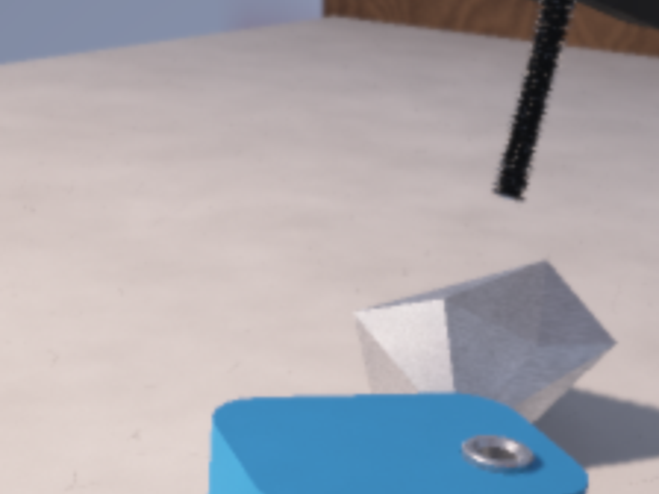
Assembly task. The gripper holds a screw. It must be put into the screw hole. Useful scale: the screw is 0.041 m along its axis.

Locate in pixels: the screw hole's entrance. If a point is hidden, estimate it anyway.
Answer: [498, 449]
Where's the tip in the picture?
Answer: [507, 197]
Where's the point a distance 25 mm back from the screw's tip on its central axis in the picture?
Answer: [550, 34]
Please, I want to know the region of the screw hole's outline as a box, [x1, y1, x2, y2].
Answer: [478, 440, 518, 457]
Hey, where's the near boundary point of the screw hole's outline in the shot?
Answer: [497, 457]
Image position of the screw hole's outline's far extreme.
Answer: [499, 441]
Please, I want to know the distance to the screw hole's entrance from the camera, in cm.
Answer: 19.1 cm
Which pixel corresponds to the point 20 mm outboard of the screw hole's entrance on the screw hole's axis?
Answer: [518, 338]
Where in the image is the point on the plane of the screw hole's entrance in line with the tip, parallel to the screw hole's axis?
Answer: [469, 425]
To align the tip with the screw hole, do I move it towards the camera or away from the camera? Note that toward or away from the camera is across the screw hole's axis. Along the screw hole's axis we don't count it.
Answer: Towards
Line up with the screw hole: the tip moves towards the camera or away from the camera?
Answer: Towards
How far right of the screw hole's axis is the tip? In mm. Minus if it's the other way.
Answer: -5.7
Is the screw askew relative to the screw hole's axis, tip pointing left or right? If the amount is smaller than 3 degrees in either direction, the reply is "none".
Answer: Left
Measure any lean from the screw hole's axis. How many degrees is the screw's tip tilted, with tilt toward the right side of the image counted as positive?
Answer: -5.4°
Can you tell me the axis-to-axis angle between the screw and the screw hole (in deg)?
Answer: 7.8 degrees
